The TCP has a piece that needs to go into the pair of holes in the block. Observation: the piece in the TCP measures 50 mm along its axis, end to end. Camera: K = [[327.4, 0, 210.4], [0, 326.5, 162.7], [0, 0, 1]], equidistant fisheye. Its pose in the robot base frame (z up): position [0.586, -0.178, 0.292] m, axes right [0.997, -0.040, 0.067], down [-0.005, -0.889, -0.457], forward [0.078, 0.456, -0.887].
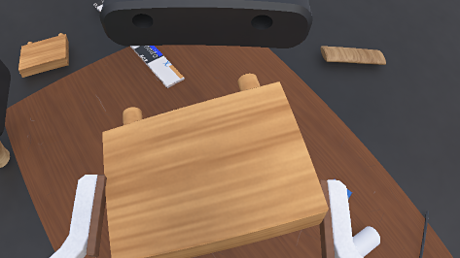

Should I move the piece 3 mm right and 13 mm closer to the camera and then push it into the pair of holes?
No. Swing the piece's back end 12° left and 9° farther from the camera, pivoting on its leading end. Roll it 10° clockwise, as seen from its back end. Then make that move, and guide it straight in.
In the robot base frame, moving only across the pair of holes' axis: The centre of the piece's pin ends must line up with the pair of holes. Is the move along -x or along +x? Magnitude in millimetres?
3 mm +x
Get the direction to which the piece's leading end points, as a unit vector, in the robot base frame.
[-0.16, 0.99, -0.02]
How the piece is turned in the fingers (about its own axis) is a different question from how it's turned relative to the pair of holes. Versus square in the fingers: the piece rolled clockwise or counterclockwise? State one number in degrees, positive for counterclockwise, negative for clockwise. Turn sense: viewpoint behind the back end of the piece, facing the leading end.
11
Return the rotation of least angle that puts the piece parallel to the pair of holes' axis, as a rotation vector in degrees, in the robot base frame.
[9, 1, -12]
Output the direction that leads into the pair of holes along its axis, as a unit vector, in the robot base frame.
[0.05, 0.99, 0.14]
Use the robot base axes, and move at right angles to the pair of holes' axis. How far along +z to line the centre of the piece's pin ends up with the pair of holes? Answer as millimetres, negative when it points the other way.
13
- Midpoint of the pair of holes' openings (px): x=201, y=20
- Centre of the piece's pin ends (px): x=188, y=94
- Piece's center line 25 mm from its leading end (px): x=202, y=161
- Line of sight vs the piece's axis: 51°
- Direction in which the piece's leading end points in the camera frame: [-0.20, -0.87, 0.45]
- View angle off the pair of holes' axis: 46°
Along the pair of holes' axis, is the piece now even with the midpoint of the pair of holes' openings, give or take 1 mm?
No
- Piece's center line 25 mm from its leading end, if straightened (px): x=184, y=167
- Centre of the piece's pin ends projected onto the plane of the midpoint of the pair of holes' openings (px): x=191, y=44
